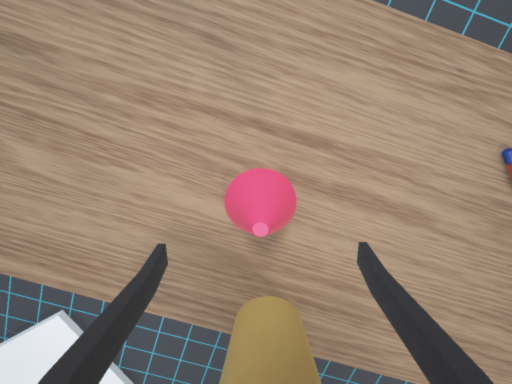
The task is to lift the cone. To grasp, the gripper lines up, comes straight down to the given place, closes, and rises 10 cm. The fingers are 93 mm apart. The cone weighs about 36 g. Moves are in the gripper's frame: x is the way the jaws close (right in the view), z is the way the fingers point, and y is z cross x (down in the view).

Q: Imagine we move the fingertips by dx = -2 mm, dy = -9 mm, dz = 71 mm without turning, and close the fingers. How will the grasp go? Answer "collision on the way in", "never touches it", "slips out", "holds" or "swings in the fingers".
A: never touches it

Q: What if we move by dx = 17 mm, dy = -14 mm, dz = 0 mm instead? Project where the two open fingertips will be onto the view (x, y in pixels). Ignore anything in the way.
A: [200, 227] and [397, 225]

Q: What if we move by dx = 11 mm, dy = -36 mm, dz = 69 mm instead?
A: [204, 146] and [352, 144]

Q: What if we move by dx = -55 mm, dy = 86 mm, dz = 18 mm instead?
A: [101, 358] and [249, 357]

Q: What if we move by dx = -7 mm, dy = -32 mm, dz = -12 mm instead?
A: [135, 203] and [354, 201]

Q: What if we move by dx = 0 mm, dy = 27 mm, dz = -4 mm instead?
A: [170, 303] and [354, 302]

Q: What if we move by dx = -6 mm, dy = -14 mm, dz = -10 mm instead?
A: [146, 239] and [353, 237]

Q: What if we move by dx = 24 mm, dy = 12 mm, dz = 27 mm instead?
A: [221, 246] and [386, 245]

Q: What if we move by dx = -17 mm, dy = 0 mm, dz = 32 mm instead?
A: [150, 224] and [312, 223]
